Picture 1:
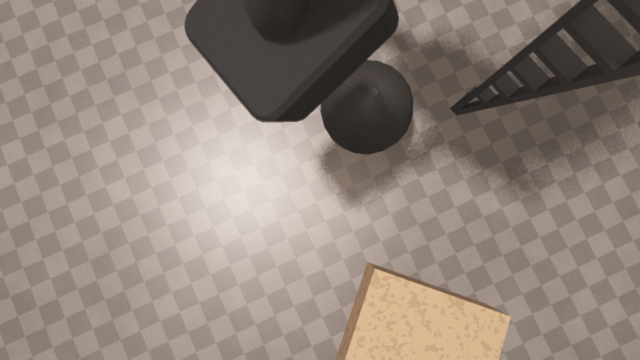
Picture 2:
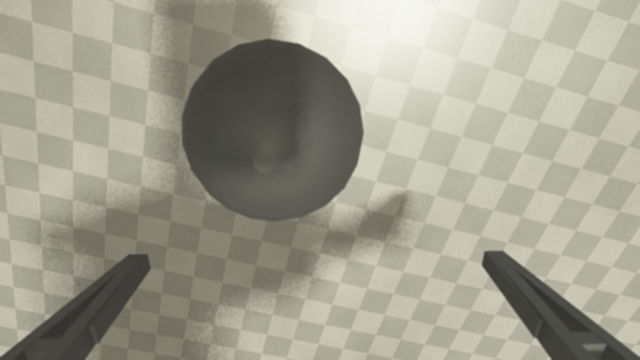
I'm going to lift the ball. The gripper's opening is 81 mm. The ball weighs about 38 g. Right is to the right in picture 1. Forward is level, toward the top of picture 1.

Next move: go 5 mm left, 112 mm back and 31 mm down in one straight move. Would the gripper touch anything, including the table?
Yes
